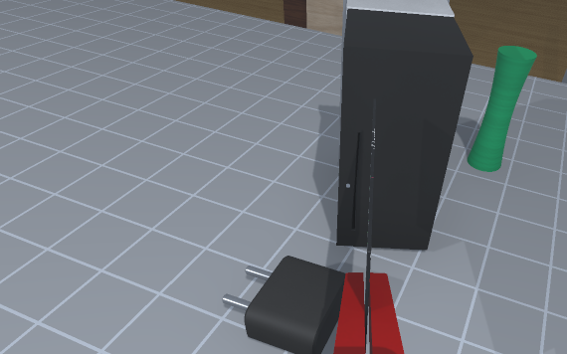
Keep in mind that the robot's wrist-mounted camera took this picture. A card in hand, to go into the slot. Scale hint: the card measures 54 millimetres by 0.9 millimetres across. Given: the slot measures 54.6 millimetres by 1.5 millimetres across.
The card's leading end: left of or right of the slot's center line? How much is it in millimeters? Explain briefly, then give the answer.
Tip at (371, 162), slot at (356, 185)
Gap along the axis ≈ 13.4 mm
Pushed straight in, it lands at (371, 146)
Its miss has a component of 14.9 px right
Scale that way ≈ 2.21 px/mm
Offset = 14.9 / 2.21 = 6.7 mm
=> right, 6.7 mm
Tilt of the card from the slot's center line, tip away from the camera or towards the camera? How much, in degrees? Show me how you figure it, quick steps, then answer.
Tip at (371, 162)
50 mm back along its center line: (368, 240)
If it were straight, that would be at (373, 244)
The difference has a component of 4.2 px towards the camera
At about 2.25 px/mm, that's 4.2 / 2.25 = 1.9 mm
Its tail end leans asin(1.9 / 50) = 2° that way, so its tip points away from the camera
=> away, 2 degrees
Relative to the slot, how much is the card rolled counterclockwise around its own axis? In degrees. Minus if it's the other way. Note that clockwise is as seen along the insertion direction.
2
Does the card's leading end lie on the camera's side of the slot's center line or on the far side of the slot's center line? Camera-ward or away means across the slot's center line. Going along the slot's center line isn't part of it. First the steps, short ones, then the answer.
Tip at (371, 162), slot at (356, 185)
Gap along the axis ≈ 13.4 mm
Pushed straight in, it lands at (371, 146)
Its miss has a component of 39.7 px towards the camera
Scale that way ≈ 1.89 px/mm
Offset = 39.7 / 1.89 = 21.0 mm
=> camera's side
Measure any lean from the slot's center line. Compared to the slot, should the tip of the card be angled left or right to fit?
Left.
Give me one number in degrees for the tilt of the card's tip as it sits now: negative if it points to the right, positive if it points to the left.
-2°
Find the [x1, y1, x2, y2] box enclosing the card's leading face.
[368, 102, 375, 212]
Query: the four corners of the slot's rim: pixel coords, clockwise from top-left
(358, 134), (361, 134), (354, 228), (351, 228)
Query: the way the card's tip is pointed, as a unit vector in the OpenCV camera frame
[0.03, -0.66, 0.75]
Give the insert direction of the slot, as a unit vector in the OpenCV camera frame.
[0.00, -0.69, 0.72]
